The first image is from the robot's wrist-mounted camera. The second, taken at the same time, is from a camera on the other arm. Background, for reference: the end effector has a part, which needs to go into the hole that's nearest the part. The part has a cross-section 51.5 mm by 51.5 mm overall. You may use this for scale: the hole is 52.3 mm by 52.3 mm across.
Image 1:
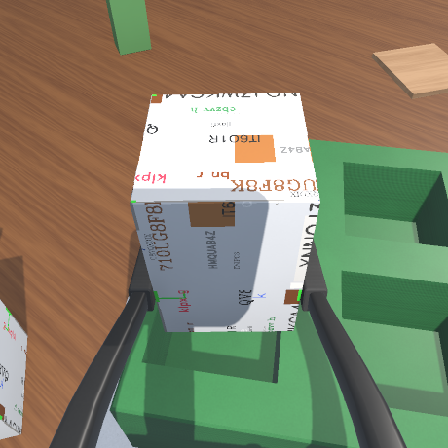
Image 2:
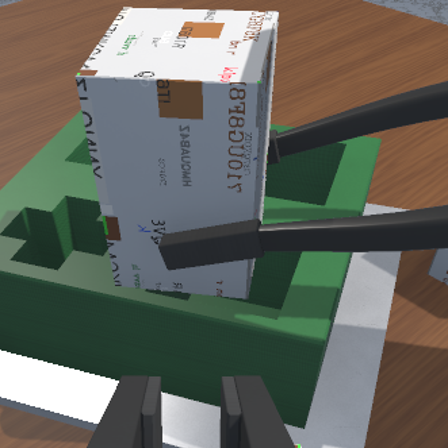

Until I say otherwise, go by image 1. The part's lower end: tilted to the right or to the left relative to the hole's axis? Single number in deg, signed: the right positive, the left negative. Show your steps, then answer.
Lower end at (228, 277)
50 mm back along its center line: (226, 199)
If it were straight, that would be at (229, 199)
The difference has a component of 2.4 px to the left
At about 2.83 px/mm, that's 2.4 / 2.83 = 0.8 mm
Its top leans asin(0.8 / 50) = 1° that way, so its lower end points to the right
So: 1
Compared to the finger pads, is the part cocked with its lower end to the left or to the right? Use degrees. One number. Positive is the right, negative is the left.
1
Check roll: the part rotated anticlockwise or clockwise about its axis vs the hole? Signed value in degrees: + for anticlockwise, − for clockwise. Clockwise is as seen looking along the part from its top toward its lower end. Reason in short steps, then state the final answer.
Across its lower end, its midline runs from (170, 278) to (287, 277)
Matched to the hole, that would run from (171, 270) to (287, 284)
So it's rolled about 9° anticlockwise
So: 9
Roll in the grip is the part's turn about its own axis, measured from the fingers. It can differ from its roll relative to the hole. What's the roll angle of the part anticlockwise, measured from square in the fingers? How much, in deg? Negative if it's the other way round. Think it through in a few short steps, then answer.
Across its lower end, its midline runs from (170, 278) to (287, 277)
Square in the fingers, that would run from (170, 278) to (287, 277)
So it's rolled about 0°
So: 0
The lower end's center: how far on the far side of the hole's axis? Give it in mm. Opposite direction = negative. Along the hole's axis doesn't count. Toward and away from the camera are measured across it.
15.6
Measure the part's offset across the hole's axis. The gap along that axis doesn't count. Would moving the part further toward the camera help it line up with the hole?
Yes
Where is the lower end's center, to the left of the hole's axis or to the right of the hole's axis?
right
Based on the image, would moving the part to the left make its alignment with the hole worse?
No
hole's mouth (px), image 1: (219, 311)
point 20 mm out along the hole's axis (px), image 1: (218, 285)
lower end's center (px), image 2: (192, 250)
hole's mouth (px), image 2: (229, 263)
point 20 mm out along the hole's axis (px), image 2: (230, 219)
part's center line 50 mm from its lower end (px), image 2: (187, 128)
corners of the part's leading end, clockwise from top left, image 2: (146, 208), (262, 218), (247, 299), (115, 286)
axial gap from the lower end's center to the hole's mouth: 1.5 mm
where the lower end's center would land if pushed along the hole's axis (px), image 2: (192, 253)
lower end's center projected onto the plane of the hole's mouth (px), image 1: (228, 279)
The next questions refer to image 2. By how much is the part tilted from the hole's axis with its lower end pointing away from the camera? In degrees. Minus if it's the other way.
1
